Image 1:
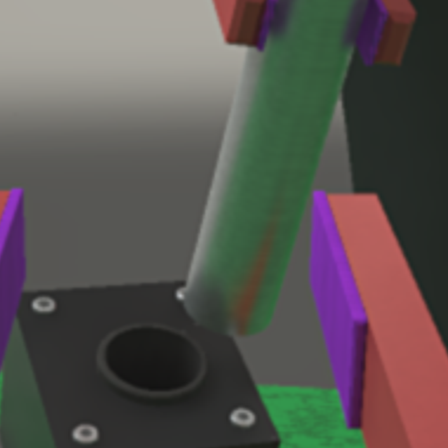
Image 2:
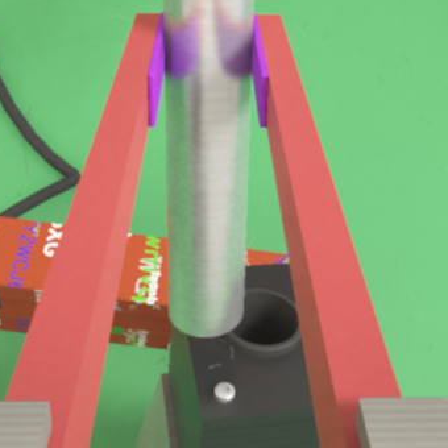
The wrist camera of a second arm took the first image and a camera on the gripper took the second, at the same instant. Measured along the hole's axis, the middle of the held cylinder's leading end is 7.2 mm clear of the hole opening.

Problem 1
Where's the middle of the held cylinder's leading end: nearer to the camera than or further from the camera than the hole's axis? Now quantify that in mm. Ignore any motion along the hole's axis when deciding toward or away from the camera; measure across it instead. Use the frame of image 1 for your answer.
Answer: 9.6 mm further
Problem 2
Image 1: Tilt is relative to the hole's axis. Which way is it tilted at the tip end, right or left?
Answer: left
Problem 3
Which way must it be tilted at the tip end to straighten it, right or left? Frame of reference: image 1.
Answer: right
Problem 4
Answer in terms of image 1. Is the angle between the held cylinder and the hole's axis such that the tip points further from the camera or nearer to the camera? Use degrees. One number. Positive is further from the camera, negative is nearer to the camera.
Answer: -1
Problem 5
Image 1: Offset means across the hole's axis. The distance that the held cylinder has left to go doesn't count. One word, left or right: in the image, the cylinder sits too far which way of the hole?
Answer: right
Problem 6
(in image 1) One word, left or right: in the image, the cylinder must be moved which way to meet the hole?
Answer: left
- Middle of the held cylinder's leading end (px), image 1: [227, 307]
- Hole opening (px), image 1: [153, 358]
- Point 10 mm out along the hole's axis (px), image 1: [160, 315]
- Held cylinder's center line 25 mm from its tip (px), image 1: [259, 194]
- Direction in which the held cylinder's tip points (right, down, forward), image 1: [-0.21, 0.79, 0.57]
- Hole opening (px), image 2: [261, 316]
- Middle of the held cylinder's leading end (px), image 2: [206, 309]
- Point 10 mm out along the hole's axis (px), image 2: [265, 281]
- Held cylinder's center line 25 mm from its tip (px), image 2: [206, 212]
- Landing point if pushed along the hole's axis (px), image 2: [203, 334]
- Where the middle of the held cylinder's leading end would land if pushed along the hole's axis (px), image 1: [221, 336]
